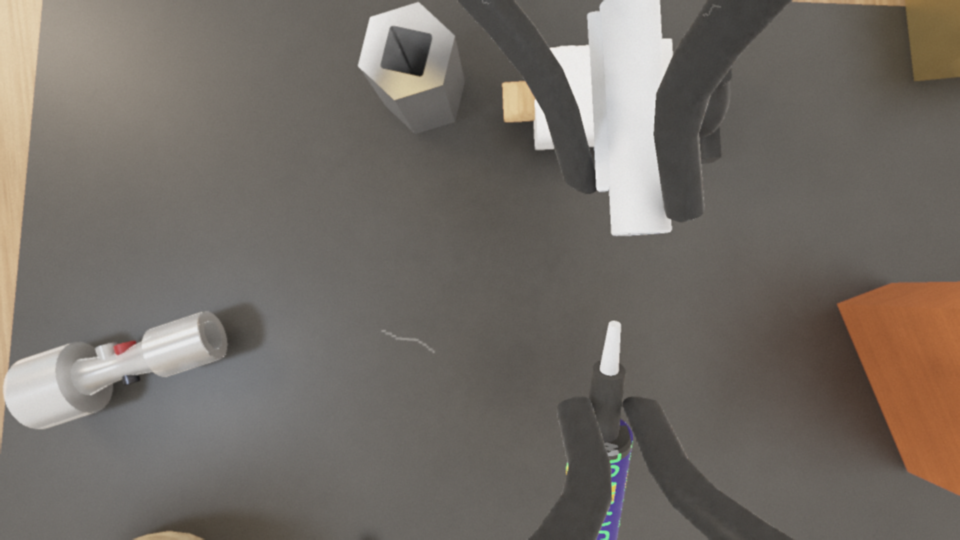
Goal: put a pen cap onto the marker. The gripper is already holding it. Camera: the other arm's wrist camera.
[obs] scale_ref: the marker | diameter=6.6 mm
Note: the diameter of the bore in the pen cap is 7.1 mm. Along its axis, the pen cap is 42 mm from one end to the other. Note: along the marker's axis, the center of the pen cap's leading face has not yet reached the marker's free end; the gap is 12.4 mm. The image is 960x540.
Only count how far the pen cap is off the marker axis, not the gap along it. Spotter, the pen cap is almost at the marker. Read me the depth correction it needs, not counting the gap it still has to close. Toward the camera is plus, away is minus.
+12.2 mm

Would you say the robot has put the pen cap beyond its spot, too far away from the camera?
Yes

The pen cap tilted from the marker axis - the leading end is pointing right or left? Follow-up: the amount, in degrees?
Right, 10 deg

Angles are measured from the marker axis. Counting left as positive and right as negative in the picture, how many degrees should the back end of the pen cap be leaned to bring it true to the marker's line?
-10°

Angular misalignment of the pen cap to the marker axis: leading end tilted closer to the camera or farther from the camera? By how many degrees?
Closer, 26 deg

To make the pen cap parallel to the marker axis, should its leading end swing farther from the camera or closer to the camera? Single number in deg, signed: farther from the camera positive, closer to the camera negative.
26

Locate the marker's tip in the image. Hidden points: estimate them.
(614,324)

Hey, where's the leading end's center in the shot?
(641,233)

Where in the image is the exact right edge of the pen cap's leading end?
(671,231)

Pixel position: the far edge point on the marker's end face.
(615,321)

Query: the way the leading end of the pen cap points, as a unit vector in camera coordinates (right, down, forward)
[0.06, 1.00, 0.01]

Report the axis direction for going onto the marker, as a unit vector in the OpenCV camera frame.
[0.01, 0.88, 0.47]

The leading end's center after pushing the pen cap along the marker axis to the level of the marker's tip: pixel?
(633,292)
